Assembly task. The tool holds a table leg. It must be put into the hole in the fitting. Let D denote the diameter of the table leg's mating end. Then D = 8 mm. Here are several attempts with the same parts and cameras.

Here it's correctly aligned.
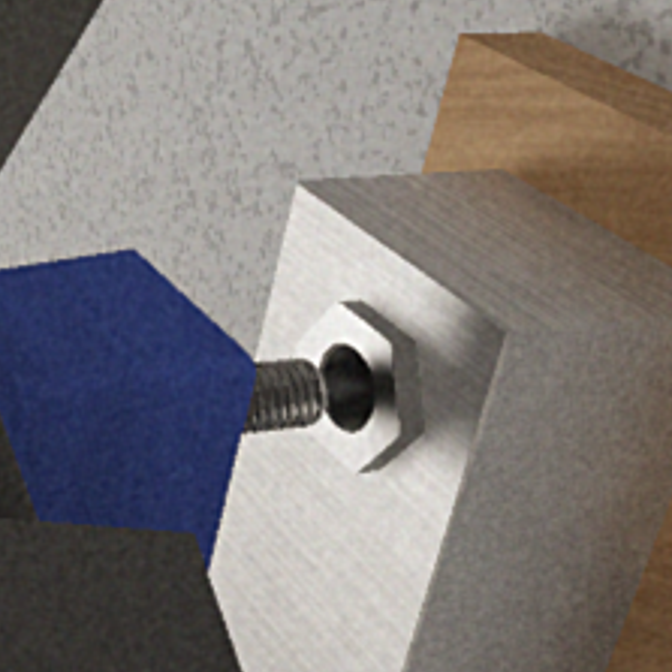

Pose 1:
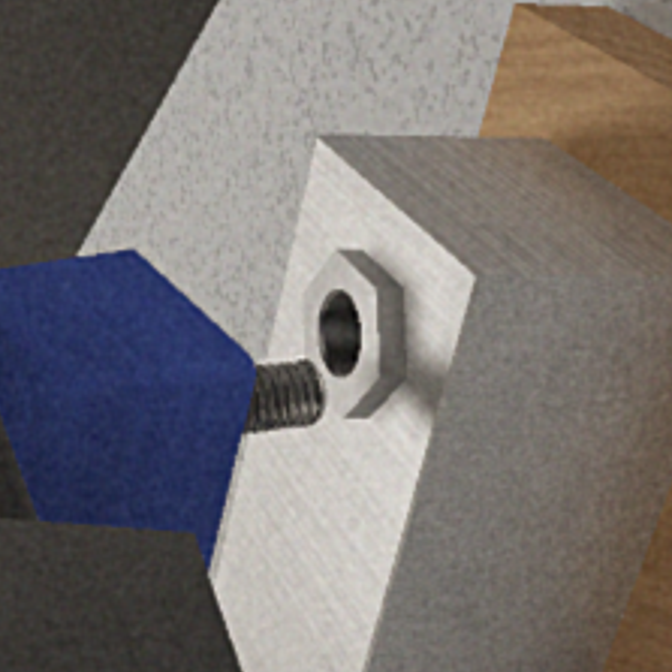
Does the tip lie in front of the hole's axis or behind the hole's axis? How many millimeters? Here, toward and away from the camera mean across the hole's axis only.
In front, 2.9 mm
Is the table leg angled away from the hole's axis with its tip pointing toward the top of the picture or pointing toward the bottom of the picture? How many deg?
Up, 4°
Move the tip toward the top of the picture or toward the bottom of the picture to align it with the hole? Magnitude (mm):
Up, 6.5 mm
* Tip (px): [306, 391]
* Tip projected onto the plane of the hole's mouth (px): [354, 391]

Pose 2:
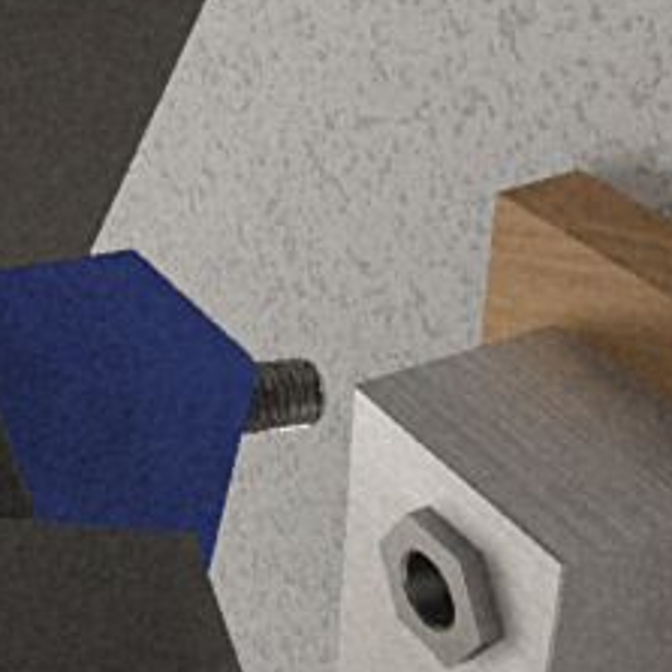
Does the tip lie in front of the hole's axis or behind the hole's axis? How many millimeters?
In front, 19.3 mm
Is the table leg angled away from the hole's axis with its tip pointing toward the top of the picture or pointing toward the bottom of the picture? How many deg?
Down, 8°
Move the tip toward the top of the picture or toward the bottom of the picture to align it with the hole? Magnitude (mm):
Down, 25.4 mm
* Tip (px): [306, 391]
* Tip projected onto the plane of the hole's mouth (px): [422, 356]

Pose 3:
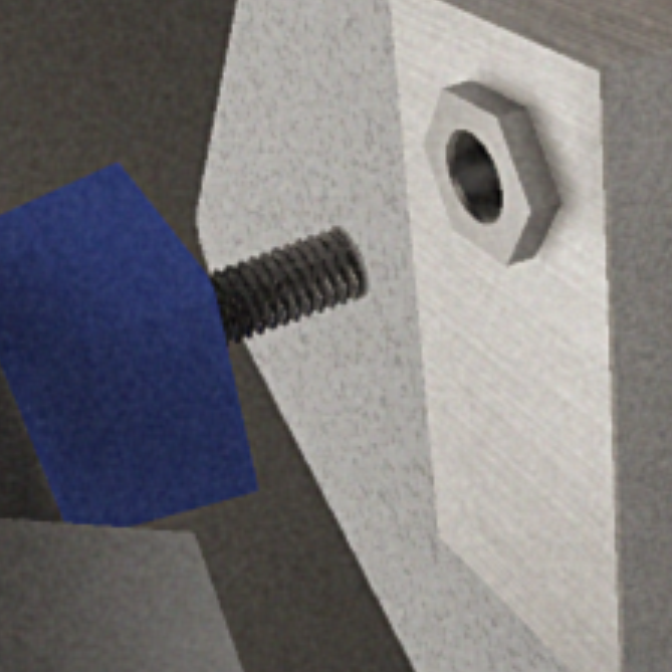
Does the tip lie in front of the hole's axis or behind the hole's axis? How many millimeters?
In front, 1.6 mm
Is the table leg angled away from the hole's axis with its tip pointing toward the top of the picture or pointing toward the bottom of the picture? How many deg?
Up, 3°
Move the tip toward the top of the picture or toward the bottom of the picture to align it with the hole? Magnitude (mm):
Up, 4.5 mm
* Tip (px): [351, 260]
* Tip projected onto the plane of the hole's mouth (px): [496, 215]

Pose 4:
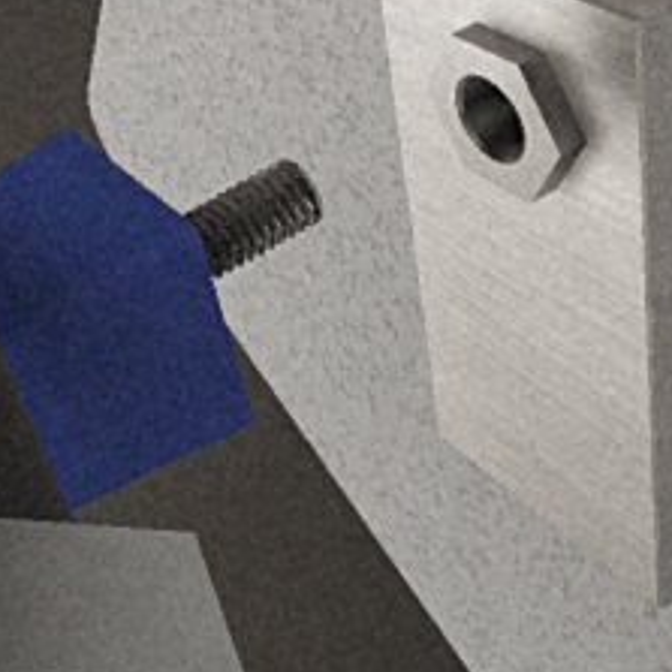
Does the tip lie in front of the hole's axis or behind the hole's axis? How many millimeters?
Behind, 5.3 mm
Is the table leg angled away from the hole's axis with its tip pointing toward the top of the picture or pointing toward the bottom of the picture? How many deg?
Up, 2°
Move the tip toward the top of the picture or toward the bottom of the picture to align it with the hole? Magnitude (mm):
Down, 2.4 mm
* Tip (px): [302, 189]
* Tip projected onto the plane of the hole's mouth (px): [453, 112]
